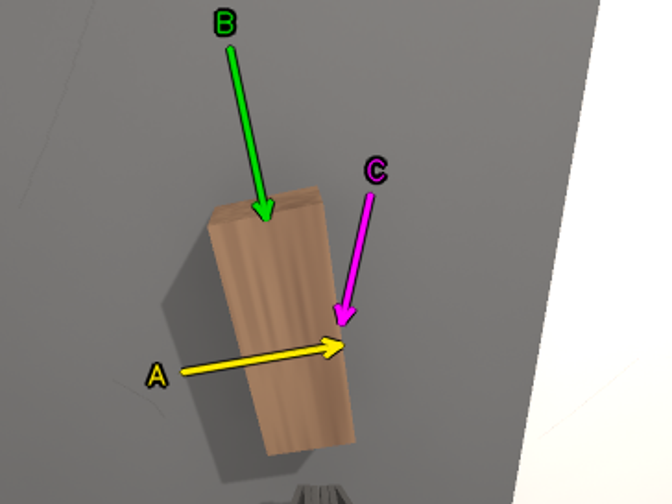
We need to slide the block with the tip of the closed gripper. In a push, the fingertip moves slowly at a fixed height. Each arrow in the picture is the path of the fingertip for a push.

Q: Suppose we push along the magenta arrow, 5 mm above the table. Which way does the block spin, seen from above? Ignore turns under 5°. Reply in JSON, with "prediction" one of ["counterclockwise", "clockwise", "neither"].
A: {"prediction": "neither"}
